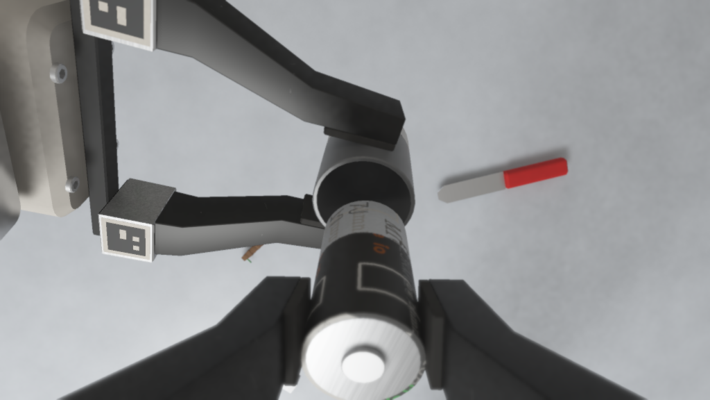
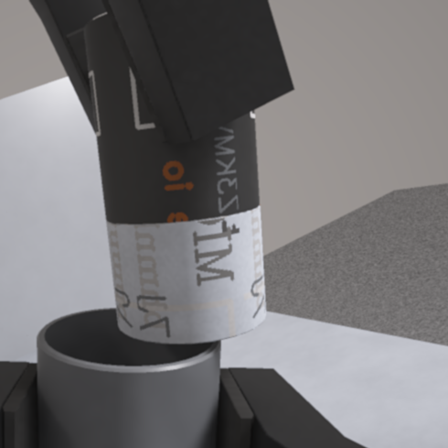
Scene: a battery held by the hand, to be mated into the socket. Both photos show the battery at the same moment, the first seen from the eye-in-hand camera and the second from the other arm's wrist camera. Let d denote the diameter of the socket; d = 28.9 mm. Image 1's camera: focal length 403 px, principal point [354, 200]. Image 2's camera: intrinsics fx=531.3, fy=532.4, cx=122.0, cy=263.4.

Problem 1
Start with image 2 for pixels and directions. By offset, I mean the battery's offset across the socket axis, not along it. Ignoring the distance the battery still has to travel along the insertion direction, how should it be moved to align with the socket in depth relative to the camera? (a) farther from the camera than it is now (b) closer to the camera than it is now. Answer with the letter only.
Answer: b

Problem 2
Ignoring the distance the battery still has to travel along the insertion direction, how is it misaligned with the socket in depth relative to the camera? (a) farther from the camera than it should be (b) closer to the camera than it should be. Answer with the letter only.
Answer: a

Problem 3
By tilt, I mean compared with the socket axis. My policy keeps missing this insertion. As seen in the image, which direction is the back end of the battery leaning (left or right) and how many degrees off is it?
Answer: Left, 7 degrees

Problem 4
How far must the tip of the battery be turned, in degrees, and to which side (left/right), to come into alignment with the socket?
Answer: 7 degrees, left

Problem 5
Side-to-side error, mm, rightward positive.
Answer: 10.7 mm

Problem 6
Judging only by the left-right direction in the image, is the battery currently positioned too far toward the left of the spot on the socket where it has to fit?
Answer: No

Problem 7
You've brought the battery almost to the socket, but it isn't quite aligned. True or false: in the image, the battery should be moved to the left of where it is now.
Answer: True
